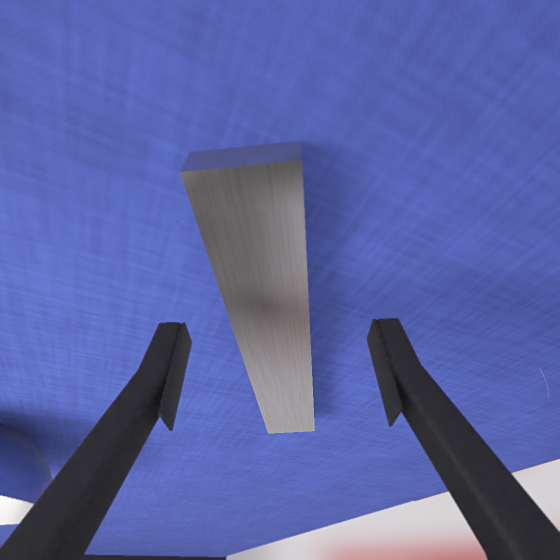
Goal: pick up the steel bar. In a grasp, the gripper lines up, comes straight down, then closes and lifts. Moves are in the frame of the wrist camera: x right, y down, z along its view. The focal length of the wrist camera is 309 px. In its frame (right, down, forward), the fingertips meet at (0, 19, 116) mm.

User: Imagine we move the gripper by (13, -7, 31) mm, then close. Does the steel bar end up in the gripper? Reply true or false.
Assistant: false

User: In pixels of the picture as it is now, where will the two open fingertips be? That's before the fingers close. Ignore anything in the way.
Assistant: (235, 306) and (378, 304)

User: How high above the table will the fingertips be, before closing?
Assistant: 11 mm
